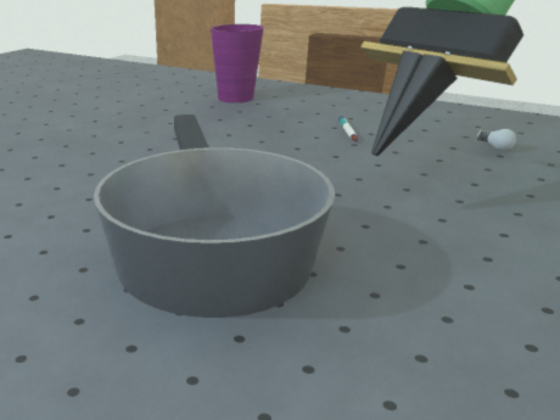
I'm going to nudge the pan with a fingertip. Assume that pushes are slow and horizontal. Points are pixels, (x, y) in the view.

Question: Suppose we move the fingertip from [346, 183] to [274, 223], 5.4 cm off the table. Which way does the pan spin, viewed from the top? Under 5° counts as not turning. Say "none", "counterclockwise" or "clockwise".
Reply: clockwise
